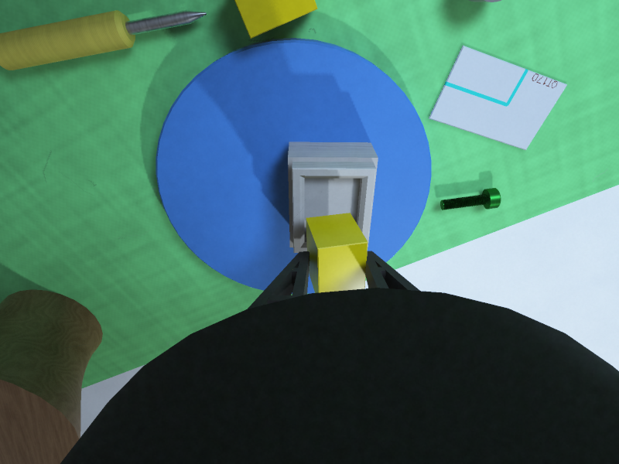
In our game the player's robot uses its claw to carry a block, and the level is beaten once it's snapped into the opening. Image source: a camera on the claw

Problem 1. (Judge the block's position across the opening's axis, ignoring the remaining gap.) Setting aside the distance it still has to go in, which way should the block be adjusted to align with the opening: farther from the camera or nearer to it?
Nearer
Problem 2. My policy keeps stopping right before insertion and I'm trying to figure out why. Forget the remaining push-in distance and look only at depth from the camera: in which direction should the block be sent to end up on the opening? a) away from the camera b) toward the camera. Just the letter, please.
b
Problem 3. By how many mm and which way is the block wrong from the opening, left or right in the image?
3 mm left
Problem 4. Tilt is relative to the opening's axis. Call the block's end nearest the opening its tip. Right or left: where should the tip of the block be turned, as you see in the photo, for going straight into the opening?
right
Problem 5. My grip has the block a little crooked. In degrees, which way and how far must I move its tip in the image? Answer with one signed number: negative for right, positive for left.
-10°
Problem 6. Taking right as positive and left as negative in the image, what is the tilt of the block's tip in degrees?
-10°
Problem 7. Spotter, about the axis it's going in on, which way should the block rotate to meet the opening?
Clockwise
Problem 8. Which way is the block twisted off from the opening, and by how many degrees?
Counterclockwise, 2°
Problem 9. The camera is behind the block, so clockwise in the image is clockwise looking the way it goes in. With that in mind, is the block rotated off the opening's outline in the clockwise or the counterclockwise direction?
It's rotated off in the counterclockwise direction.
